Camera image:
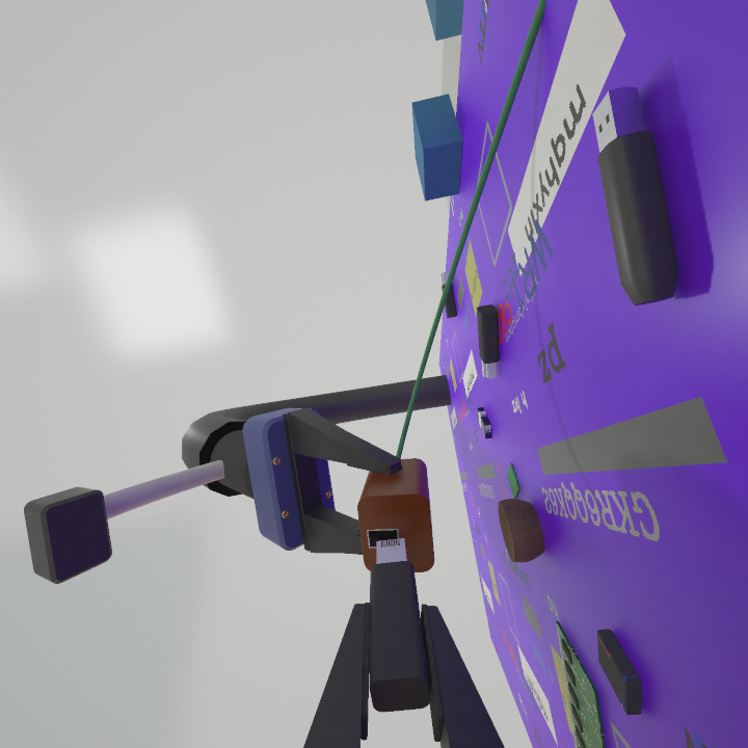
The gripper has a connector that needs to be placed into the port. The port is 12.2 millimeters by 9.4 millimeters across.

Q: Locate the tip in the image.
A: (391, 545)

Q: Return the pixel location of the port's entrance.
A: (383, 538)

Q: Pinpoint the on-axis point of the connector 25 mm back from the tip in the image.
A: (394, 597)

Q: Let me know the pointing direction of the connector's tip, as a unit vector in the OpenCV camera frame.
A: [0.00, -0.28, 0.96]

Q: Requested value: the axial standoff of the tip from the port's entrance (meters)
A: 0.0023

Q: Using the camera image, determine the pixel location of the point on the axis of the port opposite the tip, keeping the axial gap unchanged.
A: (382, 541)

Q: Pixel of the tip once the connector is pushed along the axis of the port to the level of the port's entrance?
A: (391, 542)

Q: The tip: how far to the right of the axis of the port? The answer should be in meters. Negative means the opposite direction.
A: 0.0037

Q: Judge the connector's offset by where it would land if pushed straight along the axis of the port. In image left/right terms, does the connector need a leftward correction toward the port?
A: Yes

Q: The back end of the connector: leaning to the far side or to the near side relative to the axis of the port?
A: Far side

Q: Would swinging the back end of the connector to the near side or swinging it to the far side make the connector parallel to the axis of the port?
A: Near side

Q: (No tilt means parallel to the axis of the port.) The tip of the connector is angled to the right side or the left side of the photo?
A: It is angled to the left side.

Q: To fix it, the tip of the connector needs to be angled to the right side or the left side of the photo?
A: It needs to be angled to the right side.

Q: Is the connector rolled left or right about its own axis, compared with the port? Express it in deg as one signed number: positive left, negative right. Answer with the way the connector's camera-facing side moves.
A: 1

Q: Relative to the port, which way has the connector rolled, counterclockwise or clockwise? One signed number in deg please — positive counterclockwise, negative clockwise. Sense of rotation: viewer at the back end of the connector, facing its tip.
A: 1
